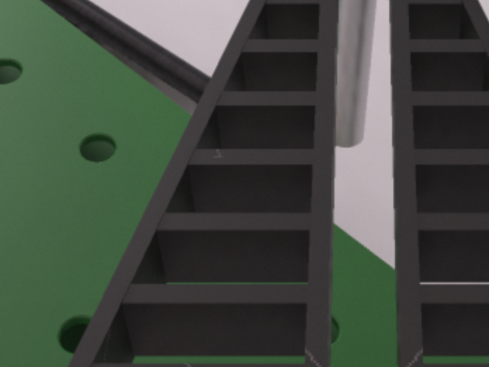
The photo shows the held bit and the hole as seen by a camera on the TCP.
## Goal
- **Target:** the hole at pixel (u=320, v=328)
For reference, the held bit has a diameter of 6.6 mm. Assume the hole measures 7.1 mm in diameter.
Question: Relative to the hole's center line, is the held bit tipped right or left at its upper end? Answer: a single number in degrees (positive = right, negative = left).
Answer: -3
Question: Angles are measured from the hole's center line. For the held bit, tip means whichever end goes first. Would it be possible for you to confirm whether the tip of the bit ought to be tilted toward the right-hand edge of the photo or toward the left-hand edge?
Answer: It ought to be tilted toward the left-hand edge.
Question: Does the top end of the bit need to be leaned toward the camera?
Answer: Yes
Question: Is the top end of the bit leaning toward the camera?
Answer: No
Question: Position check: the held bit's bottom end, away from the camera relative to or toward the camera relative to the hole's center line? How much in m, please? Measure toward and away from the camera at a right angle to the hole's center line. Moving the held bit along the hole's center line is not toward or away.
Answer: Away, 0.0108 m
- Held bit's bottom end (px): (344, 137)
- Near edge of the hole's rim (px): (317, 346)
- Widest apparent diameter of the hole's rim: 39 px
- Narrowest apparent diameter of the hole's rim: 35 px
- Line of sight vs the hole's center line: 33 degrees
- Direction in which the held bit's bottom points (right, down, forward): [-0.08, 0.88, 0.46]
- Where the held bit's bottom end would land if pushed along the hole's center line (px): (322, 277)
